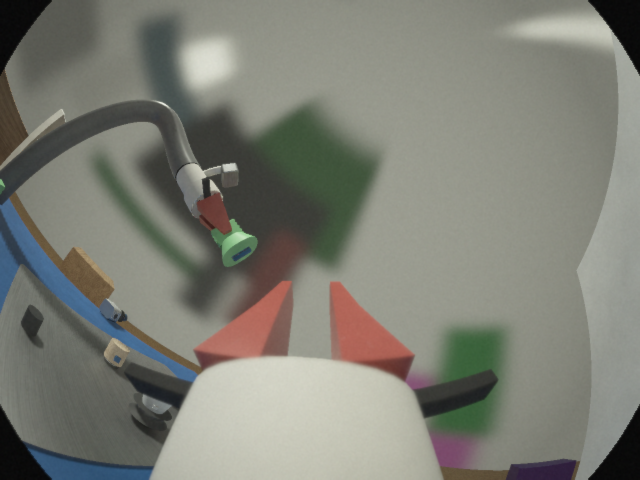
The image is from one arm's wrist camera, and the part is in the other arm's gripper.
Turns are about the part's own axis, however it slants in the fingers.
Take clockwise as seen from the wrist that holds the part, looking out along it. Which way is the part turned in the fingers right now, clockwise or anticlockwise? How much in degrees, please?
Clockwise, 4 degrees
